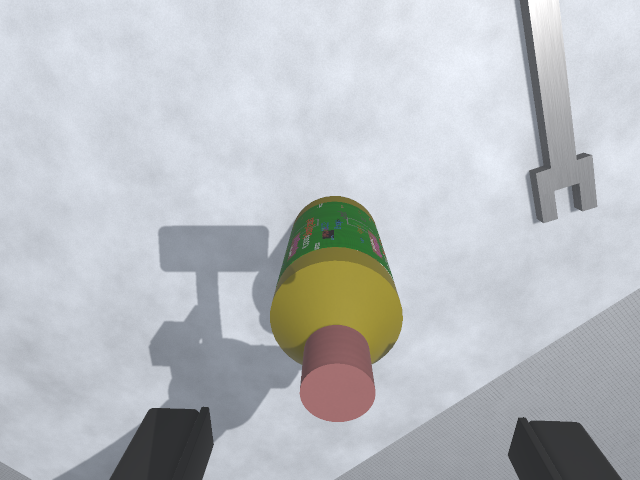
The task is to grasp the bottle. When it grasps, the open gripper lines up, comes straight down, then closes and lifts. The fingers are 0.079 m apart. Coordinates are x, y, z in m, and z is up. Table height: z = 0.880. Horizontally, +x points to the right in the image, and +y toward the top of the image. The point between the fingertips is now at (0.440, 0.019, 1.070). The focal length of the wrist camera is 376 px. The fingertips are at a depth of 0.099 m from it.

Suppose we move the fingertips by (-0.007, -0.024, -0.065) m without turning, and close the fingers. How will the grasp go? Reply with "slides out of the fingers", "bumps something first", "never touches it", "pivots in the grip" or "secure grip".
secure grip

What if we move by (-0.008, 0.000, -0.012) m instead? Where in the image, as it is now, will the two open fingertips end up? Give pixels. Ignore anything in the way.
(199, 389) and (466, 398)

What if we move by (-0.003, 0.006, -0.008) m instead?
(208, 387) and (493, 396)

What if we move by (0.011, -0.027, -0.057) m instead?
(283, 361) and (467, 367)

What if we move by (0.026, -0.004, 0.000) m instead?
(310, 438) and (609, 449)

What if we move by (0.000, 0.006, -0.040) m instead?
(243, 319) and (464, 325)

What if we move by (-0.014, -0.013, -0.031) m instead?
(201, 379) and (425, 386)
